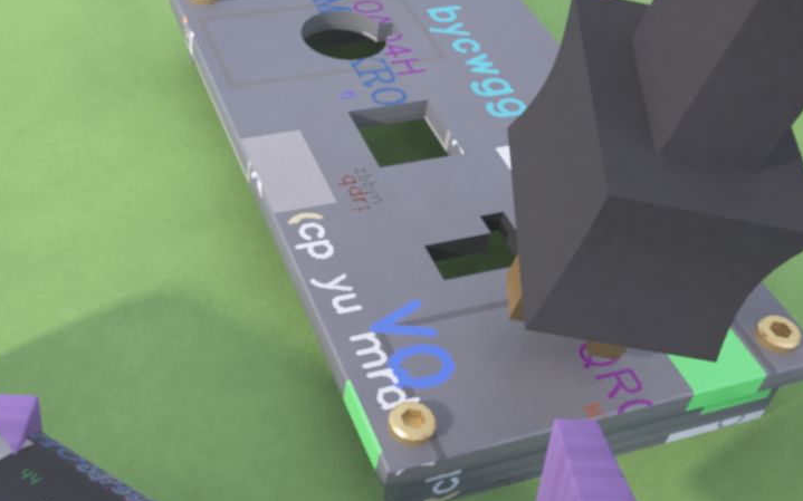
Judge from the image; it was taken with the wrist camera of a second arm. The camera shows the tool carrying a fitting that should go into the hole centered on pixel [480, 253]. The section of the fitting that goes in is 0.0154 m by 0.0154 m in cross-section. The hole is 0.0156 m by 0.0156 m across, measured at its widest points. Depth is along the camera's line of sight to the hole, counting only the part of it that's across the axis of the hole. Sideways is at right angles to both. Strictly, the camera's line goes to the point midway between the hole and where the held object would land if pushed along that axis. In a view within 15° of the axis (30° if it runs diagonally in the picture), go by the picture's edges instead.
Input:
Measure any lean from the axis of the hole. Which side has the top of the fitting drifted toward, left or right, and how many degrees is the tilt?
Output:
Right, 8°

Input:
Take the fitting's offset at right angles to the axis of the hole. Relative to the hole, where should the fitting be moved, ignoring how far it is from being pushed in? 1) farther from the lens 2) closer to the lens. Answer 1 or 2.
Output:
1

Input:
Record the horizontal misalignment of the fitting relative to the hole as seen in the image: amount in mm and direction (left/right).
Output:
13.1 mm right

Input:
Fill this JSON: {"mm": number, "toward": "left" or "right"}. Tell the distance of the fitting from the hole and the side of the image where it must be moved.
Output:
{"mm": 13.1, "toward": "left"}

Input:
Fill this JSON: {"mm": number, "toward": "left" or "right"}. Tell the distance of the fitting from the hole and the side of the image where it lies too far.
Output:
{"mm": 13.1, "toward": "right"}

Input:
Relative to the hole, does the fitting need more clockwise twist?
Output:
No.

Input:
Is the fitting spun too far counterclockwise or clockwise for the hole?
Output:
Clockwise

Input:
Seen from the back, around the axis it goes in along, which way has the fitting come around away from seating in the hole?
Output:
Clockwise

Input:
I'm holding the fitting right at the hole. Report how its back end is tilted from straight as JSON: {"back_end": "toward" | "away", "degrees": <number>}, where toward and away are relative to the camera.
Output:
{"back_end": "toward", "degrees": 2}

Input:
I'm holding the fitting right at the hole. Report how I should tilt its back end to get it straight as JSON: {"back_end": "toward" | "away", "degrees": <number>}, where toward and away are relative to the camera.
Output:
{"back_end": "away", "degrees": 2}

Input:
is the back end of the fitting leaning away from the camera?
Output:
no
